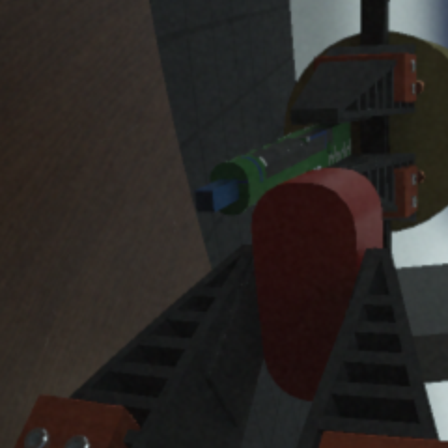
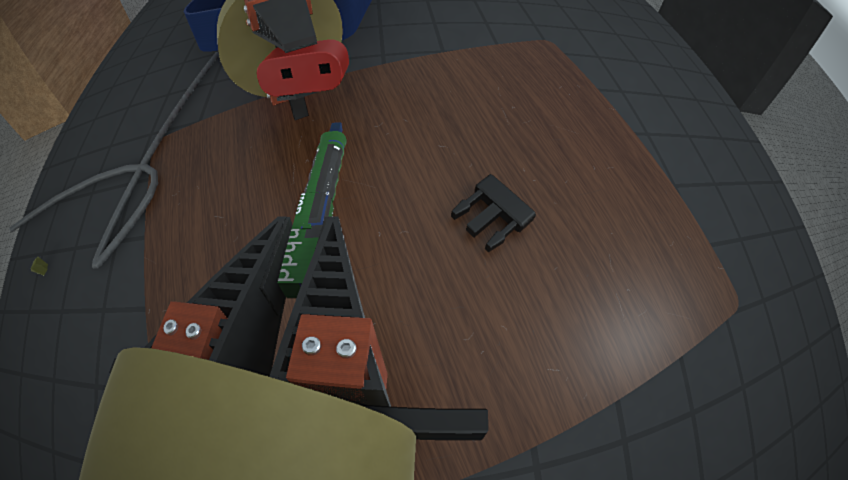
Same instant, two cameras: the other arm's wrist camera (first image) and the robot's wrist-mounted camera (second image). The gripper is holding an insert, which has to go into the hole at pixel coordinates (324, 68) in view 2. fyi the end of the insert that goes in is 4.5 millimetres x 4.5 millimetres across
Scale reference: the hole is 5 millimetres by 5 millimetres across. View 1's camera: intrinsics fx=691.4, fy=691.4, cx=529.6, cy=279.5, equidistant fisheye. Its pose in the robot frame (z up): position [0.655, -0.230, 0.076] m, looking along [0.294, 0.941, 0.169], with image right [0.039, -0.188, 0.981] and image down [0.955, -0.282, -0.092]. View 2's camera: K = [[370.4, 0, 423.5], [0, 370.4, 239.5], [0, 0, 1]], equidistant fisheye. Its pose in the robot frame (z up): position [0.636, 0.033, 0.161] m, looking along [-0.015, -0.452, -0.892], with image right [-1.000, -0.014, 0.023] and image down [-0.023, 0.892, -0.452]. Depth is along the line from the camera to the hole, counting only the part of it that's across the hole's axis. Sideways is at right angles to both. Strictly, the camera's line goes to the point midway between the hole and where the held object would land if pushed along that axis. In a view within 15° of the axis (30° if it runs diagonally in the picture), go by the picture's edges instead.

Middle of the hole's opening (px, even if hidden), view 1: (341, 205)
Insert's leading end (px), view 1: (204, 201)
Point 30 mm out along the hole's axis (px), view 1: (381, 180)
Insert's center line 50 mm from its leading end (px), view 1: (291, 158)
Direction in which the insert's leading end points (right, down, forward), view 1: [-0.04, 0.33, -0.94]
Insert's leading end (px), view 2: (337, 126)
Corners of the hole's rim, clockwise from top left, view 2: (318, 64), (329, 62), (331, 73), (320, 74)
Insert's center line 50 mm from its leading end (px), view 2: (318, 197)
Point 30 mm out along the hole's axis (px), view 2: (306, 99)
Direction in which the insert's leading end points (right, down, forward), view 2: [-0.03, -0.77, 0.64]
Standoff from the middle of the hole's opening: 0.3 mm
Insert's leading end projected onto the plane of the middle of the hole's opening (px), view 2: (337, 126)
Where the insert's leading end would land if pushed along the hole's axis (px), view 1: (203, 201)

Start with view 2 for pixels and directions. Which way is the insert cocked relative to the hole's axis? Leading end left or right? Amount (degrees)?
Left, 2 degrees

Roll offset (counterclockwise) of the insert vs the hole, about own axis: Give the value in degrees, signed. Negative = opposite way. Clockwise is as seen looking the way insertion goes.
-1

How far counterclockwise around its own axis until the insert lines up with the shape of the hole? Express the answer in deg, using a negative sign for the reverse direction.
1

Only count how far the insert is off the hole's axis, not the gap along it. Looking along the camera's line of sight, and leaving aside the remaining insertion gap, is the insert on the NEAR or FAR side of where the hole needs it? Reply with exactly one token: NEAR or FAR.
FAR

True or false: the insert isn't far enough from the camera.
False

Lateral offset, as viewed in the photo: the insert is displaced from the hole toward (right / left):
Right

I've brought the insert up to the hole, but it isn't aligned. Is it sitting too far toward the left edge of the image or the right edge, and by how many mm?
The right edge, 16.5 mm

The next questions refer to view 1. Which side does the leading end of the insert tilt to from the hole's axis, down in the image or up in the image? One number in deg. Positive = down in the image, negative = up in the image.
2

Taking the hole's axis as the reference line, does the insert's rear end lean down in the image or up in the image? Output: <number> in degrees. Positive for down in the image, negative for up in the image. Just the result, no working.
-2

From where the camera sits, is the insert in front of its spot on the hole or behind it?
behind
